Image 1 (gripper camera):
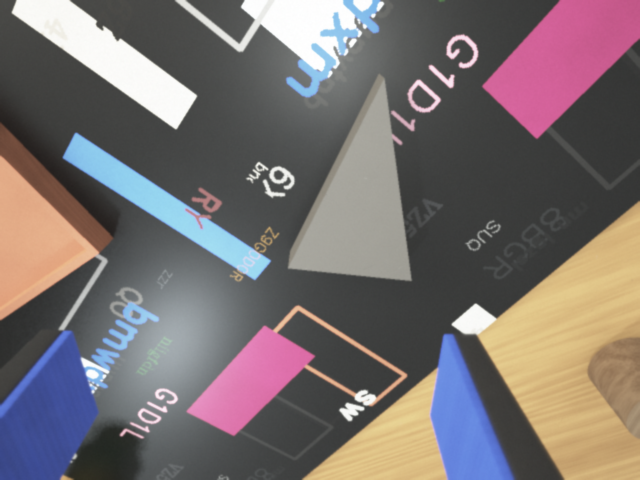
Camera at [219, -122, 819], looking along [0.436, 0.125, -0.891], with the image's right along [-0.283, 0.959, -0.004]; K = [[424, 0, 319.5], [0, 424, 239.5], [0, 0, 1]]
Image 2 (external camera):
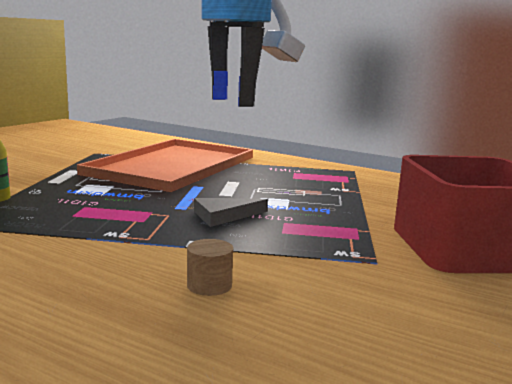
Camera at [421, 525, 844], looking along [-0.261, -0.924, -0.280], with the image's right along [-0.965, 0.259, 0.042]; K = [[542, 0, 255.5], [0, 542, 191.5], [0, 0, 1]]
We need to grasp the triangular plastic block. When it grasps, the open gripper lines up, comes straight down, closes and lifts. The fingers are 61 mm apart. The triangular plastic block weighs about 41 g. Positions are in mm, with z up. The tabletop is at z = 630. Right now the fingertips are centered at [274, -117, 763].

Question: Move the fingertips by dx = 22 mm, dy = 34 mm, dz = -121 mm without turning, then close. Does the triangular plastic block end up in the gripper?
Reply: Yes

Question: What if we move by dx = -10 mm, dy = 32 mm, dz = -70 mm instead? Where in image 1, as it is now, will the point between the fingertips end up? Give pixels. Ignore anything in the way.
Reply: [391, 214]

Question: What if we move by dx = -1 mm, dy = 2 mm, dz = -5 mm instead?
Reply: [279, 353]
